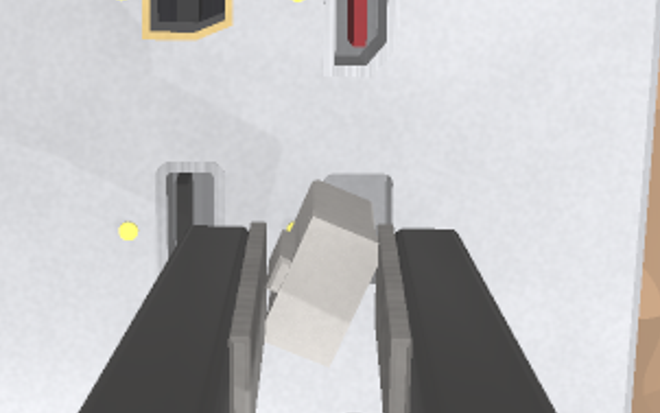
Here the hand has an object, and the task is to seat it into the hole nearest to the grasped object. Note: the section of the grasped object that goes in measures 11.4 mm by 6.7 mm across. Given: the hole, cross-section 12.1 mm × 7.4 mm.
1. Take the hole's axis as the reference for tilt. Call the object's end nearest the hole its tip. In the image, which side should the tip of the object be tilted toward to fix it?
Left
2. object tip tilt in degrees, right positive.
4
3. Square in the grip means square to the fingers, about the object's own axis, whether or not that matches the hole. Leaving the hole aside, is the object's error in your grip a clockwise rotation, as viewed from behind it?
Yes
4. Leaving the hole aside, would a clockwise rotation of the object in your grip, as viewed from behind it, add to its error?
Yes
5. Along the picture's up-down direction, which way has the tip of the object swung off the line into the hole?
Upward
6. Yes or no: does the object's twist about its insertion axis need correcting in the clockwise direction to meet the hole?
No
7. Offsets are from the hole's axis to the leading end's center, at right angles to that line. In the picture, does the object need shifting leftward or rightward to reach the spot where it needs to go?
It needs shifting rightward.
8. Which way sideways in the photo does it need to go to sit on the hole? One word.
right
